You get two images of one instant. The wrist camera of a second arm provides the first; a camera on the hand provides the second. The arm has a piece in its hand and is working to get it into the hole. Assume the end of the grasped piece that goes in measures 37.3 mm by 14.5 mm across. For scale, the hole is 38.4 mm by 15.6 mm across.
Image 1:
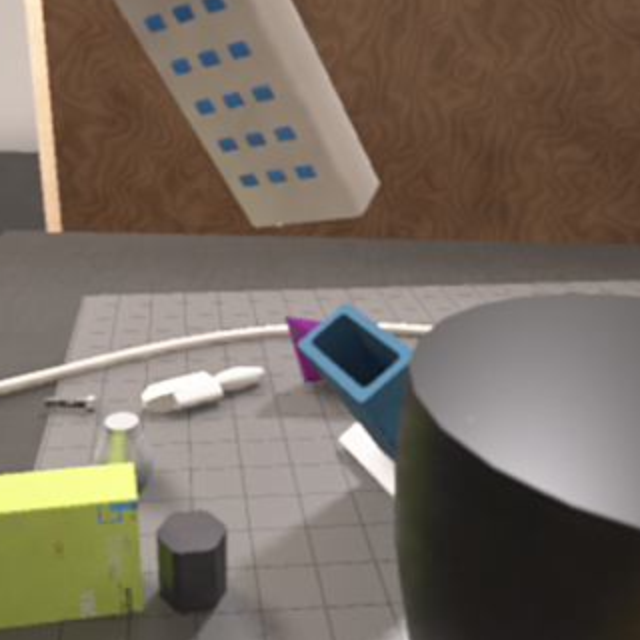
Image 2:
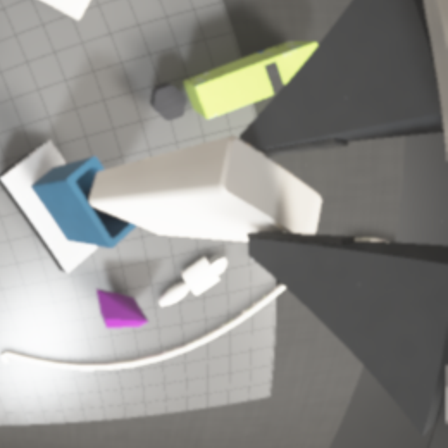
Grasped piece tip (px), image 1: [314, 206]
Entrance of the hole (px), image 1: [353, 348]
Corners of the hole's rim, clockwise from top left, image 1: [308, 341], [343, 311], [403, 356], [364, 390]
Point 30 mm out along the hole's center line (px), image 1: [305, 283]
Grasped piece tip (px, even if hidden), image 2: [130, 203]
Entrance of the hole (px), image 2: [103, 202]
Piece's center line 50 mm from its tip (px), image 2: [201, 198]
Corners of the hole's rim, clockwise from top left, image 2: [74, 181], [94, 164], [131, 223], [112, 240]
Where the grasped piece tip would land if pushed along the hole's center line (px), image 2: [78, 204]
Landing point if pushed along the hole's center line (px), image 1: [398, 330]
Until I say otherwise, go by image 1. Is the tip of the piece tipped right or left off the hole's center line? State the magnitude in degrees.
Left, 4°
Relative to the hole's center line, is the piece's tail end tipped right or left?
Right
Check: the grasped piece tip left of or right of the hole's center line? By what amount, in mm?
Right, 15 mm
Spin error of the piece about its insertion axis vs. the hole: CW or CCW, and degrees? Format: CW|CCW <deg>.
CCW 34
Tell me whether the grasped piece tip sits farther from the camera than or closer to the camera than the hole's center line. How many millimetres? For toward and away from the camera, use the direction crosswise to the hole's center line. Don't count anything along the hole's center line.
Closer, 5 mm
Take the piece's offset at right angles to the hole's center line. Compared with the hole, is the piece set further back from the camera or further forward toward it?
Further forward
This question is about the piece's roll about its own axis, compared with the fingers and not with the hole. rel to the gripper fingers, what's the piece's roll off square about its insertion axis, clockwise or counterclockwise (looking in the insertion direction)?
clockwise
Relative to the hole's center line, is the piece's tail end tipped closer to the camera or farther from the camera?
Closer
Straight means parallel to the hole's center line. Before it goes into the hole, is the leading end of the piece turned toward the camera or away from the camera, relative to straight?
away
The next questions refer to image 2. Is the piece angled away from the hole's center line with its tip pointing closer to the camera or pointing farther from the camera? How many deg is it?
Farther, 5°
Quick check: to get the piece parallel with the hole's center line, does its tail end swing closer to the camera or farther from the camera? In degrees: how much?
Farther, 5°
